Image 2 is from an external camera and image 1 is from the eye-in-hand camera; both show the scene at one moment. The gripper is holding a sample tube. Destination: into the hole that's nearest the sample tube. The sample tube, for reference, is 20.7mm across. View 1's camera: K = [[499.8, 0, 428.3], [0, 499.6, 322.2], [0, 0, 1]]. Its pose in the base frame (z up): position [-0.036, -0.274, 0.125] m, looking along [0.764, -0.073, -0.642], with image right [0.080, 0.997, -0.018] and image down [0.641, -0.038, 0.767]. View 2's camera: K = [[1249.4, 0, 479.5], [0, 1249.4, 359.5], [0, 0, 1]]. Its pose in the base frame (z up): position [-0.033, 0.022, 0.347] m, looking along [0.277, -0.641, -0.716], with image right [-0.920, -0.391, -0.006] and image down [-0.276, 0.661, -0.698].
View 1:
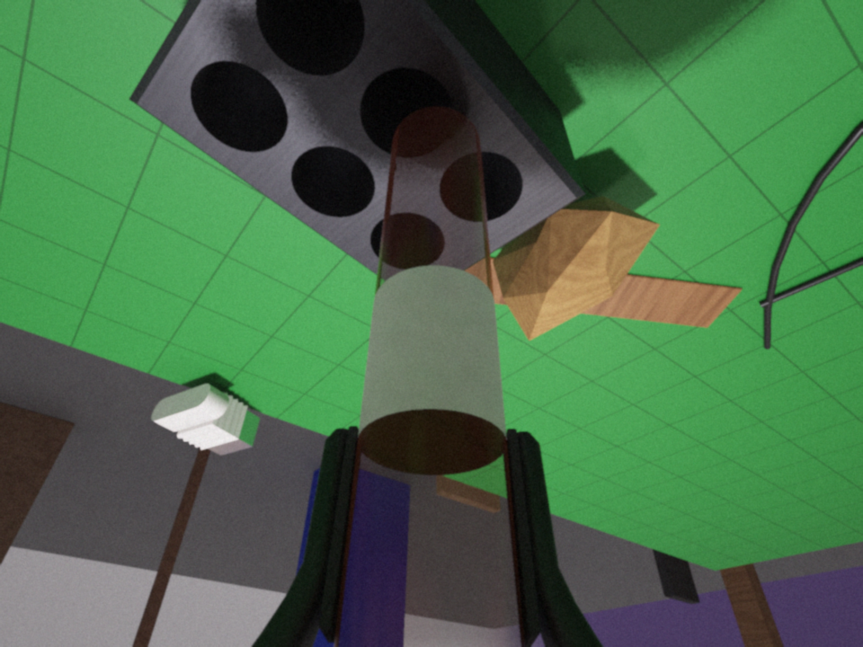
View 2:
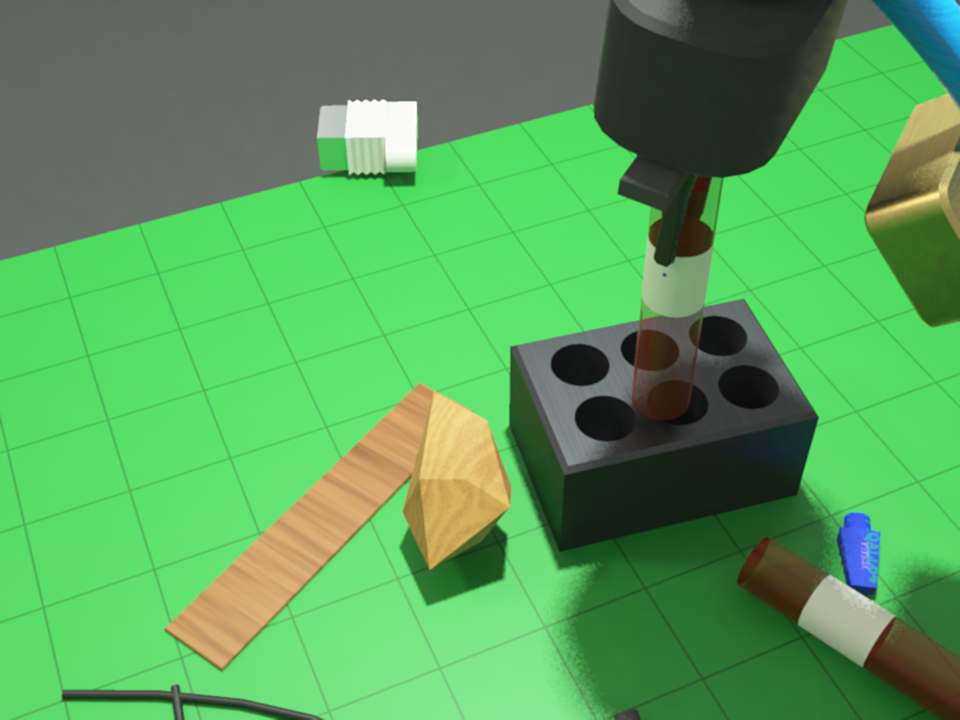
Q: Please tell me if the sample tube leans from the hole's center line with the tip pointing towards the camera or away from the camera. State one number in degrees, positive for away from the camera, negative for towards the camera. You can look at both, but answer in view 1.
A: -1
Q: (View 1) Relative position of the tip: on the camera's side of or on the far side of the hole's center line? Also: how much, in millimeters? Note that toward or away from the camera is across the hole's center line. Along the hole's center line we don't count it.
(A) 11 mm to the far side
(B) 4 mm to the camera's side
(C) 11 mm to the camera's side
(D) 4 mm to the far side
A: D
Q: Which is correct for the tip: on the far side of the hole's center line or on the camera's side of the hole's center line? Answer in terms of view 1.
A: Far side
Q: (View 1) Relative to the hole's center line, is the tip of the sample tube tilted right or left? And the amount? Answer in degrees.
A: 0 degrees
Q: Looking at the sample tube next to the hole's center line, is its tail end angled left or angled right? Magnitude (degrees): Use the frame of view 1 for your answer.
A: 0 degrees
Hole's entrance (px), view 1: [406, 115]
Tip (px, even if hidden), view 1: [436, 146]
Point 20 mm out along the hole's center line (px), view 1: [402, 163]
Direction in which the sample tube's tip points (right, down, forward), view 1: [0.02, -0.77, 0.63]
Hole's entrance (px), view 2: [677, 402]
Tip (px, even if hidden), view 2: [660, 400]
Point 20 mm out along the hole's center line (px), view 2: [683, 363]
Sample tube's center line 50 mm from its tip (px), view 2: [673, 296]
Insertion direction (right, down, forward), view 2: [0.01, 0.70, 0.72]
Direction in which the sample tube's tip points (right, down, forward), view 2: [0.02, 0.70, 0.71]
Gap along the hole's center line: 6 mm
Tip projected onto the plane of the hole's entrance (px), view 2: [658, 411]
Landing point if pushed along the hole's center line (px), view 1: [436, 134]
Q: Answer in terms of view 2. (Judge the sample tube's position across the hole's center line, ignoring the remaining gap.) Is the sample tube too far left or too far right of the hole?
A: left
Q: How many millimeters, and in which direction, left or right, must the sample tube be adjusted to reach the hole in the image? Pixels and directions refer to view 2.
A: 6 mm, right
